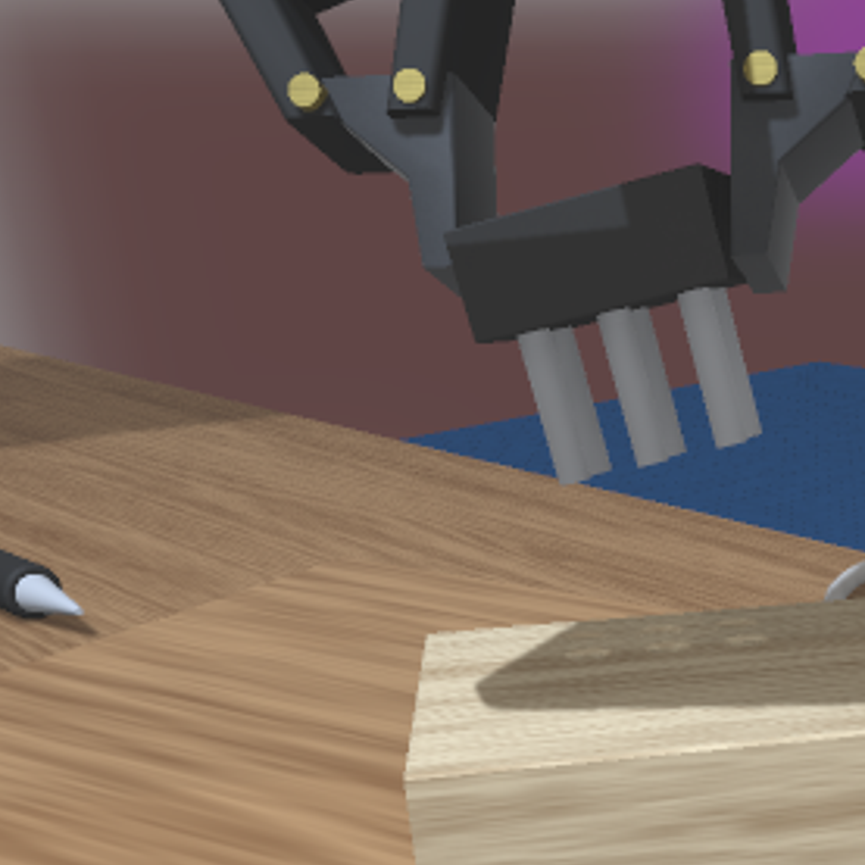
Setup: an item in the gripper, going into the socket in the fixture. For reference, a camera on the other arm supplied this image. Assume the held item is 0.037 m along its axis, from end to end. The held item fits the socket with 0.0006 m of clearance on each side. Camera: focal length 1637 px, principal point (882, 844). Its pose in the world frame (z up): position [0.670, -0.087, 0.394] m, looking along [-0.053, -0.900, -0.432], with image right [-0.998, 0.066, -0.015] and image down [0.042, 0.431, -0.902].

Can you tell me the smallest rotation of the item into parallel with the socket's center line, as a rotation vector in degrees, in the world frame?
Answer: [-4, -11, -1]

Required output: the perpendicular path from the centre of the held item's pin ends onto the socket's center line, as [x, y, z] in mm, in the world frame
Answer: [2.1, -1.1, -0.1]

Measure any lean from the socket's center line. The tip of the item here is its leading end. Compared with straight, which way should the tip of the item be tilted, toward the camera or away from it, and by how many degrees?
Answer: Away from the camera, 5°

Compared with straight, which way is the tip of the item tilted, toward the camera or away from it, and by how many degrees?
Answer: Toward the camera, 5°

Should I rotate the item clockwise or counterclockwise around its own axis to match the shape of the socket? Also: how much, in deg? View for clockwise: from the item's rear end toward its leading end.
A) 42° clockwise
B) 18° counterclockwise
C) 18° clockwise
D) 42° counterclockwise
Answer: B

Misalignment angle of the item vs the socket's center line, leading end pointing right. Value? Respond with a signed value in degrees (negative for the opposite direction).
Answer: 11

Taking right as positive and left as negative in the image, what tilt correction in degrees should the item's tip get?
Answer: -11°

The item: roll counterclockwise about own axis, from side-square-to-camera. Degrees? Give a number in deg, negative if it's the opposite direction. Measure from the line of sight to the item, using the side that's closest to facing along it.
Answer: -14

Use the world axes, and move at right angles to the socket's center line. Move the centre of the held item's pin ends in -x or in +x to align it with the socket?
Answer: +x

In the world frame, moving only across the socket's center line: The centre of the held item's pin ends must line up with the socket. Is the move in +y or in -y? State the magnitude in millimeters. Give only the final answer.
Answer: -y, 1.1 mm
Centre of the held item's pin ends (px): (662, 459)
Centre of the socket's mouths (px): (663, 638)
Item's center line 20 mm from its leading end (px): (625, 321)
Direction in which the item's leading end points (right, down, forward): [0.23, 0.93, 0.29]
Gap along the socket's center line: 27.3 mm
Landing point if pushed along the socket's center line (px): (677, 639)
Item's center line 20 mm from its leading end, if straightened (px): (651, 318)
